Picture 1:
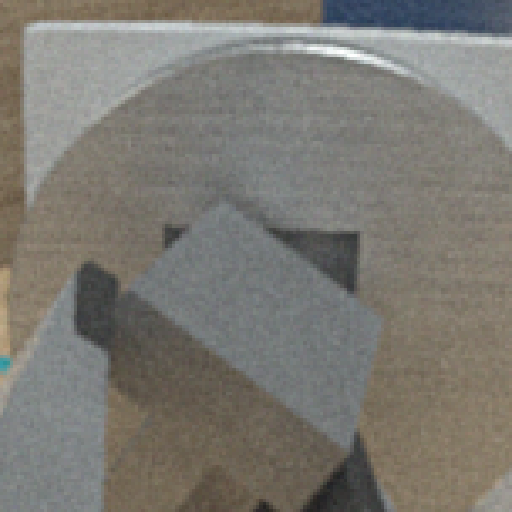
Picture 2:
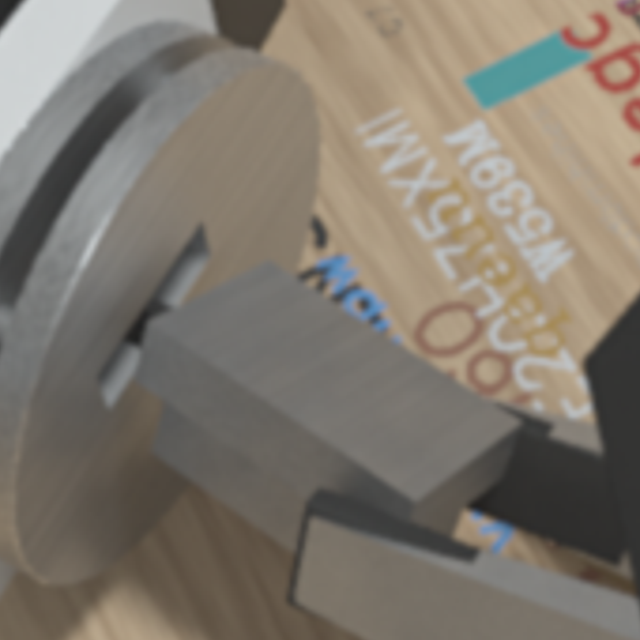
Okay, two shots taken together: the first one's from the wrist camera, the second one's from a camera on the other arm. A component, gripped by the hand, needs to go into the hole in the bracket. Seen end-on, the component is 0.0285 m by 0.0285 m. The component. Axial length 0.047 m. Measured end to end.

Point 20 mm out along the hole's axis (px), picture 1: (255, 369)
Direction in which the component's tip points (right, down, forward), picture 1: [0.19, -0.34, 0.92]
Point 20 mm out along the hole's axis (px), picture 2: (279, 396)
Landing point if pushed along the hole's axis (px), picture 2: (159, 352)
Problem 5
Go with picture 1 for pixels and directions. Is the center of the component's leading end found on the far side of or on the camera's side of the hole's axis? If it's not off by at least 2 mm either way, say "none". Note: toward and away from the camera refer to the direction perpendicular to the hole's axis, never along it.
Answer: none
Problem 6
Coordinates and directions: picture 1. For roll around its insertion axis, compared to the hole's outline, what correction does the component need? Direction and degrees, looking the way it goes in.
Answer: Counterclockwise 34°
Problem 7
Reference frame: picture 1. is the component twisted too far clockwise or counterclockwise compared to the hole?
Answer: clockwise
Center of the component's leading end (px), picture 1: (245, 332)
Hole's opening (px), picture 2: (165, 342)
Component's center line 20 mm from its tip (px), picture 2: (291, 436)
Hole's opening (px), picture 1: (258, 320)
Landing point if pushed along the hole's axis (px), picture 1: (246, 320)
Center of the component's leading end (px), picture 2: (188, 366)
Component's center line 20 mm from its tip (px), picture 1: (216, 379)
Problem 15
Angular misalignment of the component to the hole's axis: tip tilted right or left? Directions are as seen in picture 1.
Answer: Right
